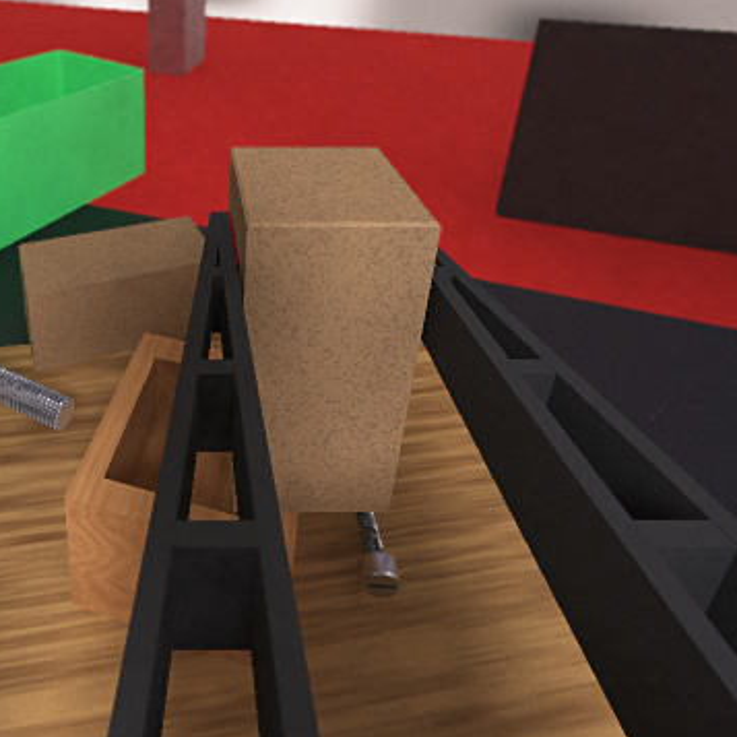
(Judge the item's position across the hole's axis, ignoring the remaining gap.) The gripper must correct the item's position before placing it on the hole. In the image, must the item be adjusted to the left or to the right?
To the left
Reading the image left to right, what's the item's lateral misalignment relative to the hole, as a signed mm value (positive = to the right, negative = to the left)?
+26.2 mm
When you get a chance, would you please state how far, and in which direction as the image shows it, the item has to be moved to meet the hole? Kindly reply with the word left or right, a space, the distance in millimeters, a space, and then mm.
left 26.2 mm
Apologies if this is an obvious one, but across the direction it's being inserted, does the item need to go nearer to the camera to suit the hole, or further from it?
further
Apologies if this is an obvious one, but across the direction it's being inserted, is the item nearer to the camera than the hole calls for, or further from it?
nearer
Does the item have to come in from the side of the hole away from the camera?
No
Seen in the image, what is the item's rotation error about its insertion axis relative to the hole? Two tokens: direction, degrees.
anticlockwise 16
